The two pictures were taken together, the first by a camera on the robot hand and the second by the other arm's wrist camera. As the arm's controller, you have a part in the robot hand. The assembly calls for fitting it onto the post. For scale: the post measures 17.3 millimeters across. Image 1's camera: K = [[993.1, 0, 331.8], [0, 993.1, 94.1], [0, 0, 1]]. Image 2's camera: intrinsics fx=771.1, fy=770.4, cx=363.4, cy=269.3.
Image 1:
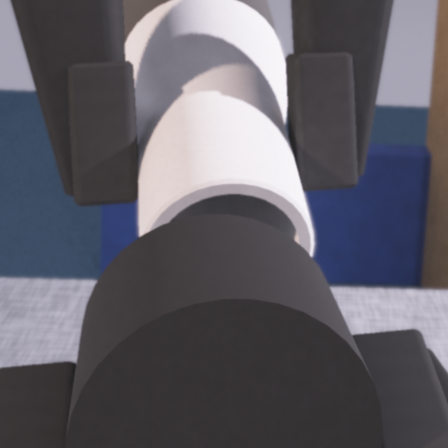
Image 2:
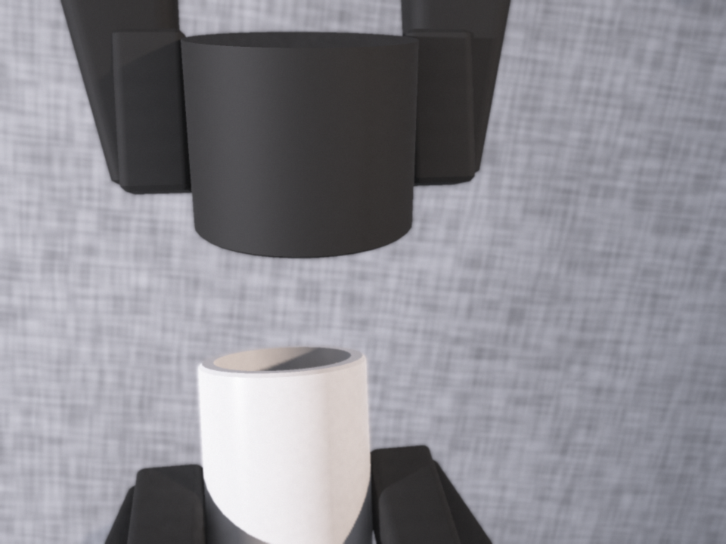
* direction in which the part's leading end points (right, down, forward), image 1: [-0.18, -0.20, 0.96]
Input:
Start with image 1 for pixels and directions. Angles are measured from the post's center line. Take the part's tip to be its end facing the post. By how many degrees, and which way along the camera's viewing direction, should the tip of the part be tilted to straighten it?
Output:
17° toward the camera
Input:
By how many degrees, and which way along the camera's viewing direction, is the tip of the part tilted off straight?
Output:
17° away from the camera
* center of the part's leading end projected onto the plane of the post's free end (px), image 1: (201, 235)
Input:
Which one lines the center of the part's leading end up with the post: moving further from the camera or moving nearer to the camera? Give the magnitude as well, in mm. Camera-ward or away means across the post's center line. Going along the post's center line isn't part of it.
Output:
3 mm further
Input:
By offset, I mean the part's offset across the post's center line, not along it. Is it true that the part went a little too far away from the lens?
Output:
No
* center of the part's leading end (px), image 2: (304, 223)
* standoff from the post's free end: 14 mm
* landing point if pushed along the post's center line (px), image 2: (310, 360)
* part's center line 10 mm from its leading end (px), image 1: (220, 391)
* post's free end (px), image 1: (228, 252)
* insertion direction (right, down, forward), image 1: [-0.18, -0.49, 0.86]
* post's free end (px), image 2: (282, 357)
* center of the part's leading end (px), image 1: (211, 333)
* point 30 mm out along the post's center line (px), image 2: (269, 65)
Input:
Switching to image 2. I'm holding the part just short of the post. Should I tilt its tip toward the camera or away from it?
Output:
Toward the camera.
